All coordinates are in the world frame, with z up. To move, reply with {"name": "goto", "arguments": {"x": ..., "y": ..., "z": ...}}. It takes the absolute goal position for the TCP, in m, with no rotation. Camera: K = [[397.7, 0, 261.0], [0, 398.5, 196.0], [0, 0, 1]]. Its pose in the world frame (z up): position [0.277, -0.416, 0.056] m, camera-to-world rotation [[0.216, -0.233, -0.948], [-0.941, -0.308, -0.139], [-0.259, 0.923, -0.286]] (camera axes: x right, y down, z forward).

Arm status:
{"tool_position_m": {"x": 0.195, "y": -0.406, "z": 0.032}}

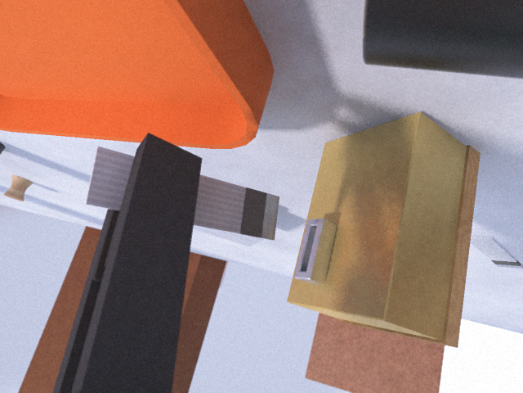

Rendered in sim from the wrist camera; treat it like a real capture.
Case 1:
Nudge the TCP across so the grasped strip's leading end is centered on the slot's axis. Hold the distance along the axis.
{"name": "goto", "arguments": {"x": 0.195, "y": -0.406, "z": 0.036}}
